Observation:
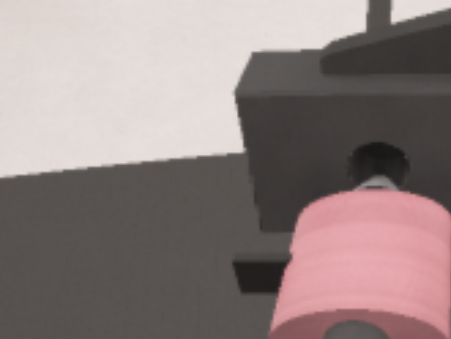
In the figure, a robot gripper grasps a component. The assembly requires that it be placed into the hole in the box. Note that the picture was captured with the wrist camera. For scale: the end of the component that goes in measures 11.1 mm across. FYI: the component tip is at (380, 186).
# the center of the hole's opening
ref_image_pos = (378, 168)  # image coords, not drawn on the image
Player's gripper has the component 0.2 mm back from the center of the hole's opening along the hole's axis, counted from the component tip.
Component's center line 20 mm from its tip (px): (369, 257)
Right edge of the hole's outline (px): (409, 173)
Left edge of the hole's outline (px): (348, 164)
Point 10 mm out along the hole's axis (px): (373, 202)
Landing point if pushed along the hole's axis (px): (380, 185)
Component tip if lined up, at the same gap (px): (378, 169)

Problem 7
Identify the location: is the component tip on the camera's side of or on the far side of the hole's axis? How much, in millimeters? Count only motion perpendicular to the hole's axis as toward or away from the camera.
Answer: 3.8 mm to the far side

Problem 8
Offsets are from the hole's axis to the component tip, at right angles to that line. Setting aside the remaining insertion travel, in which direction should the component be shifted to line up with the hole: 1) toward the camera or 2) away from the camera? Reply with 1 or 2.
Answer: 1

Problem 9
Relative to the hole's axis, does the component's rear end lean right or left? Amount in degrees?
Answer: 0 degrees

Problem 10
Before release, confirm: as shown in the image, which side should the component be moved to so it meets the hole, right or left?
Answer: Left

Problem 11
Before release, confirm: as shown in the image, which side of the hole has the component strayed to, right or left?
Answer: Right
